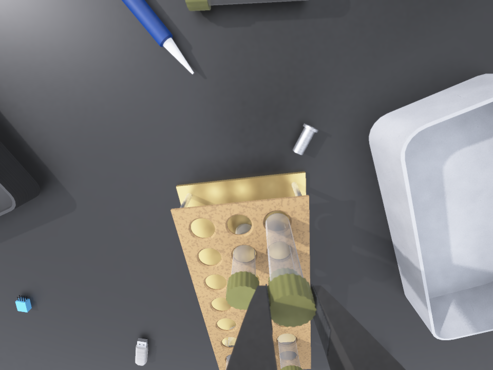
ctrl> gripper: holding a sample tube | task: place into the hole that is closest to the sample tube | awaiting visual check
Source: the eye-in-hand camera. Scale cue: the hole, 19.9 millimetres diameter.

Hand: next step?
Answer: It's lined up and straight, so slide it straight in.
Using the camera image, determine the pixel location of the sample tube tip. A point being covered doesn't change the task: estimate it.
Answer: [277, 222]
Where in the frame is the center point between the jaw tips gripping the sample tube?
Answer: [288, 295]
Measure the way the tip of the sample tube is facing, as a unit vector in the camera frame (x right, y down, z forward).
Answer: [0.03, -0.42, 0.91]
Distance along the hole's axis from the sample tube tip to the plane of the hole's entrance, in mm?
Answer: 0.2 mm
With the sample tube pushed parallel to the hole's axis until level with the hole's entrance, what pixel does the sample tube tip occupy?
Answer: [277, 222]
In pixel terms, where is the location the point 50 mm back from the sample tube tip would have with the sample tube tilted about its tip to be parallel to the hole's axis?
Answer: [286, 270]
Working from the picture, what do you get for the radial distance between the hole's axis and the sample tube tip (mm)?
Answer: 0.2 mm
